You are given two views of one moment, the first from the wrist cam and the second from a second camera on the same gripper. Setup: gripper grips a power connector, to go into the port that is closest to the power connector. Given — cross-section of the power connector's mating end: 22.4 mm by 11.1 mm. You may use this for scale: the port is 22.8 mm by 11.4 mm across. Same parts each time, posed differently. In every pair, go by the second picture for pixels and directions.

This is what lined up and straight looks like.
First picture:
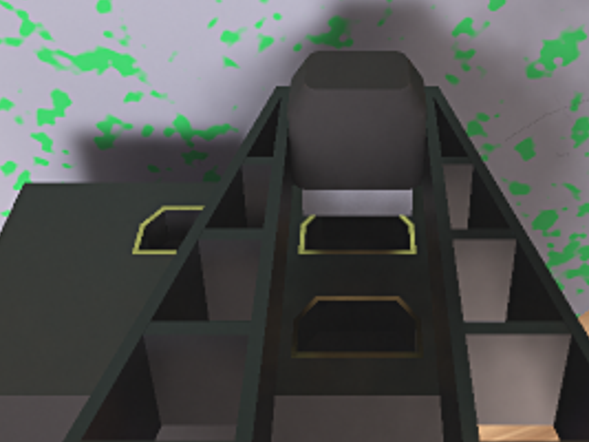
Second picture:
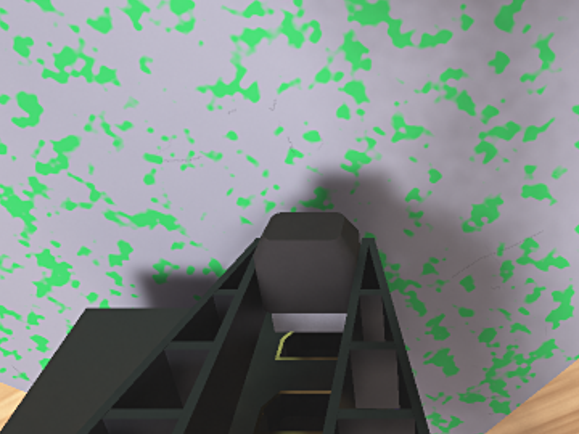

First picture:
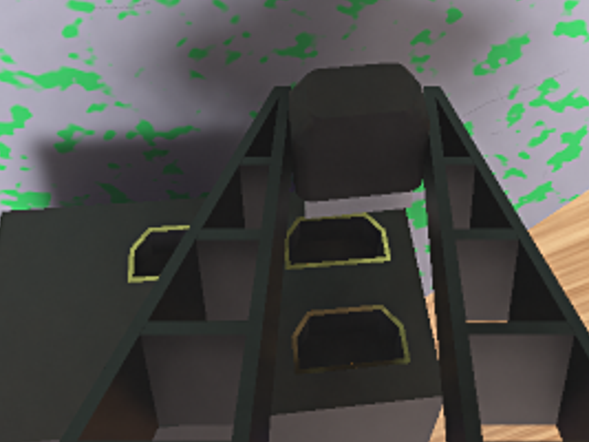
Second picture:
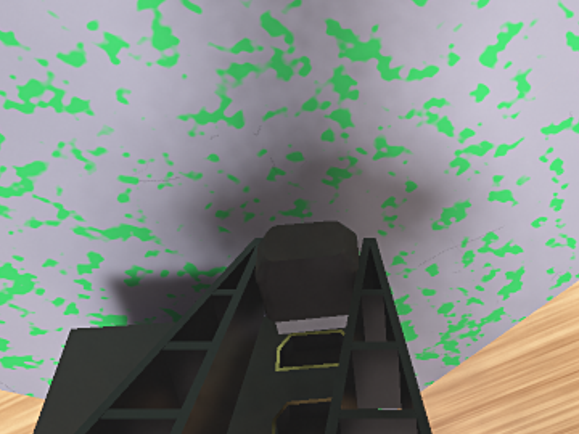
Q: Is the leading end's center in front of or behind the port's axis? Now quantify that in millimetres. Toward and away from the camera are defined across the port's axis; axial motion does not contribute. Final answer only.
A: in front, 4 mm
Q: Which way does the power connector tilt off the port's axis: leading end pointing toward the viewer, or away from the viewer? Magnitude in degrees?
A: away, 1°
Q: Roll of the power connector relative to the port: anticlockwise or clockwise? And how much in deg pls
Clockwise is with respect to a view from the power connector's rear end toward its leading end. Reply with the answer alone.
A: clockwise, 1°

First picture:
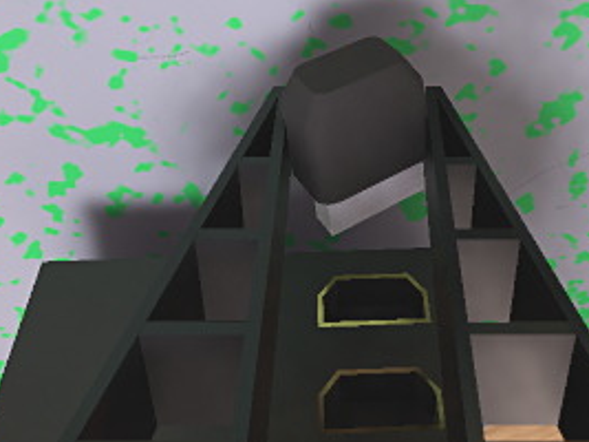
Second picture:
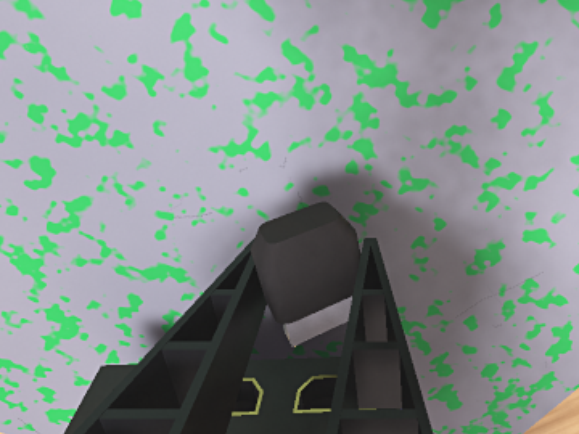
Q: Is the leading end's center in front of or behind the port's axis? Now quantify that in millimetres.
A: behind, 2 mm
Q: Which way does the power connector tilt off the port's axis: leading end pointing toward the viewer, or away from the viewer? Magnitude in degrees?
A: toward, 5°
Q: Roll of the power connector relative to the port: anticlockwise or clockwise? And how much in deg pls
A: anticlockwise, 28°

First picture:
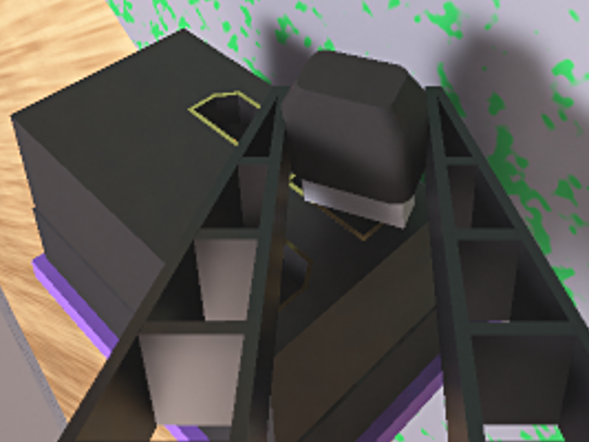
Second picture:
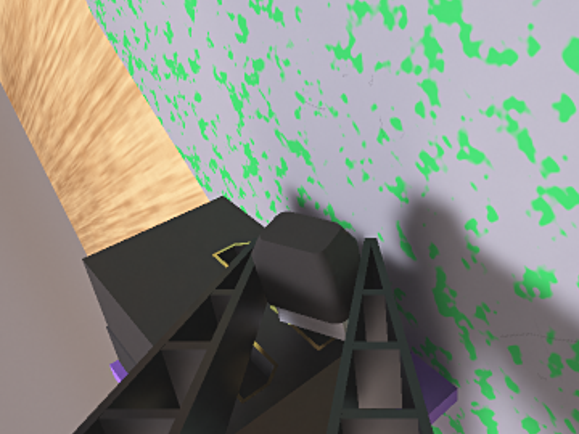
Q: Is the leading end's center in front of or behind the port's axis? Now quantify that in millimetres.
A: in front, 5 mm
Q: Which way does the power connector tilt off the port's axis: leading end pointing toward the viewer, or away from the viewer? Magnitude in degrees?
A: away, 3°
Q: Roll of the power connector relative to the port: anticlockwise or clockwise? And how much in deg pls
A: anticlockwise, 21°
